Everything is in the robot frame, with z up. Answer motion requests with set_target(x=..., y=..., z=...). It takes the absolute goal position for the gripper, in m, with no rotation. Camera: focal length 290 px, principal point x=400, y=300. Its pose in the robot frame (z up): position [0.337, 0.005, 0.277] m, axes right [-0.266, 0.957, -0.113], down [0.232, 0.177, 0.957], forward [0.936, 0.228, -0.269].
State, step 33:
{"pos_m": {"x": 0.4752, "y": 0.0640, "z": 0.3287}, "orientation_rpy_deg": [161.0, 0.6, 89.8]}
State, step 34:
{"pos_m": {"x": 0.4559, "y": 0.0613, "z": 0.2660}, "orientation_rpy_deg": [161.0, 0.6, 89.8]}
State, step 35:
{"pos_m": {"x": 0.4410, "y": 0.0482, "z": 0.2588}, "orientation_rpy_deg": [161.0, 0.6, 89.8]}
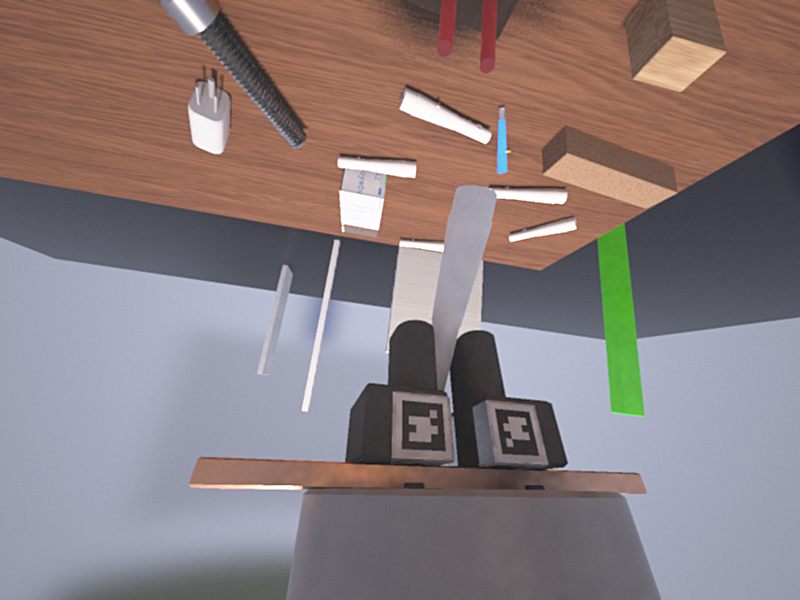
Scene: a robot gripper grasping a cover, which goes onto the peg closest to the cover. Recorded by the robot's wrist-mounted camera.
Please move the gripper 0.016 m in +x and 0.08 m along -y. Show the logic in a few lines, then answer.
Now at {"x": 0.4410, "y": 0.0482, "z": 0.2588}
Move by {"x": 0.0160, "y": -0.0800, "z": 0.0000}
x: 0.4410 + 0.0160 = 0.4570
y: 0.0482 - 0.0800 = -0.0318
z: 0.2588 + 0.0000 = 0.2588
Answer: set_target(x=0.4570, y=-0.0318, z=0.2588)

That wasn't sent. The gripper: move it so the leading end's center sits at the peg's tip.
set_target(x=0.4385, y=0.0489, z=0.1987)

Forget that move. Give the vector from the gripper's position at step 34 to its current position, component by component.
{"x": -0.0149, "y": -0.0131, "z": -0.0072}

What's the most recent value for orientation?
[161.0, 0.6, 89.8]
